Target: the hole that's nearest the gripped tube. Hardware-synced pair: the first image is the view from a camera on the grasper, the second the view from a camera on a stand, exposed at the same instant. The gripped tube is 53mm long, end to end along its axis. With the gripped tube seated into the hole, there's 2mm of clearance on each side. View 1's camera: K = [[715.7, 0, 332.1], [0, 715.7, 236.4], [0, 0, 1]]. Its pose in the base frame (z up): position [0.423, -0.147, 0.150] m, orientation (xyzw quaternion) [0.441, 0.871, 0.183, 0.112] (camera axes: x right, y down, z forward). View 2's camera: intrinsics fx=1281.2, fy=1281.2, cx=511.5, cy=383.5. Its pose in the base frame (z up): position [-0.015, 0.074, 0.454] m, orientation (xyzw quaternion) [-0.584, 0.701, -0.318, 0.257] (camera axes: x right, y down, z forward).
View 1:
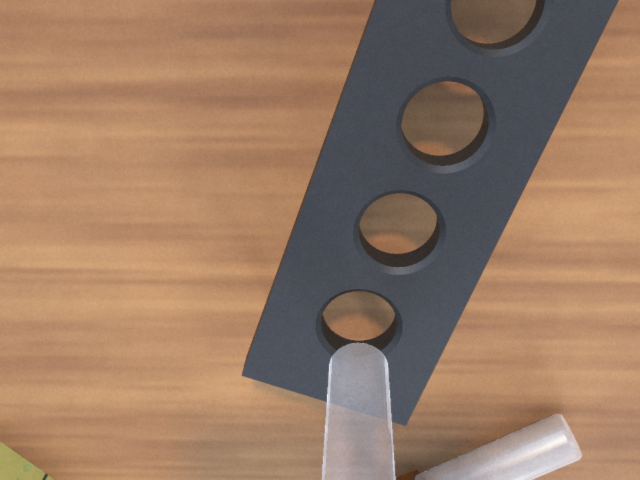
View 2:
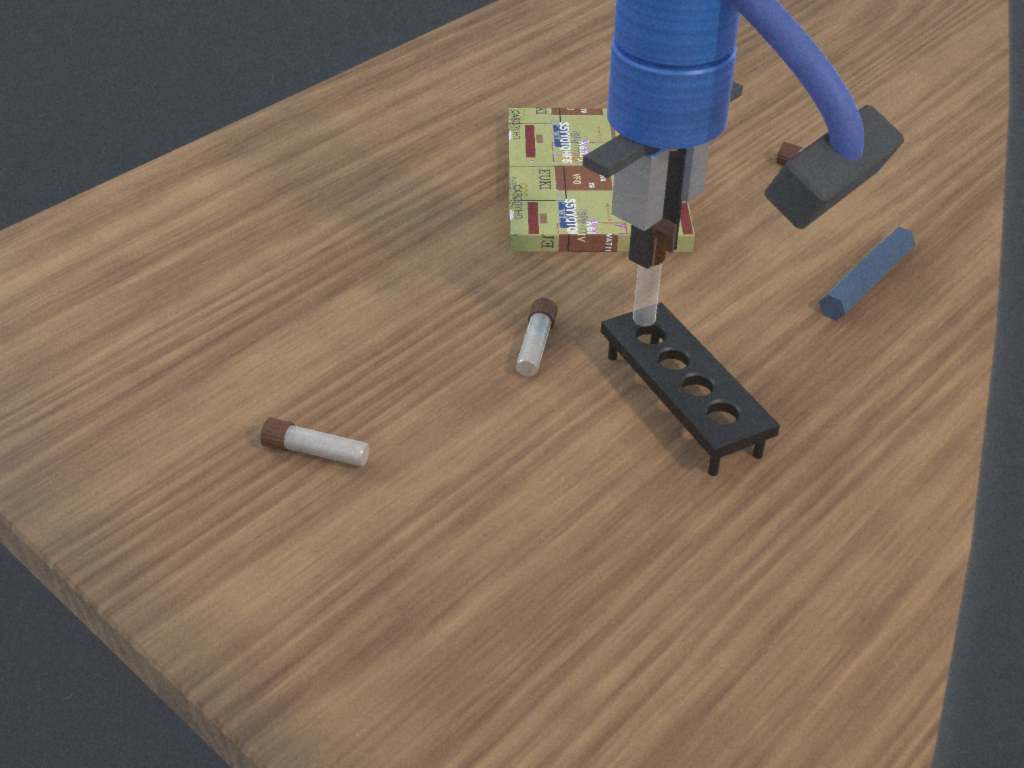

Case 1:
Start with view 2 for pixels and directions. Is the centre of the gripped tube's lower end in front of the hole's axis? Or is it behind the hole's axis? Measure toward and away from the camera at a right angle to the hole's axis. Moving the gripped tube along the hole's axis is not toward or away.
behind
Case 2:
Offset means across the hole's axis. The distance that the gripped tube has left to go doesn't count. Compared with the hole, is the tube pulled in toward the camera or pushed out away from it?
Pushed out
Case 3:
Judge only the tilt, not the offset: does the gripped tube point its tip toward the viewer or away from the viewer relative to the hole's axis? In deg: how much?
0°
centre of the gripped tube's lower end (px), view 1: (358, 365)
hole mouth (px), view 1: (358, 327)
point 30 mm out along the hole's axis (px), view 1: (358, 422)
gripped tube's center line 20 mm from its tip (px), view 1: (358, 430)
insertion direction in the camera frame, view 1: [0.03, -0.42, 0.91]
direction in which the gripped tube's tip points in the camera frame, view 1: [0.03, -0.42, 0.91]
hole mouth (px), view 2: (650, 333)
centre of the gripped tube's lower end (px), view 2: (644, 319)
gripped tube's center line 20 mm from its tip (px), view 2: (647, 289)
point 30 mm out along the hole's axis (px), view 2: (655, 288)
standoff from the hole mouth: 6 mm
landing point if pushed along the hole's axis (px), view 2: (643, 329)
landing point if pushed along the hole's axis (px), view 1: (358, 348)
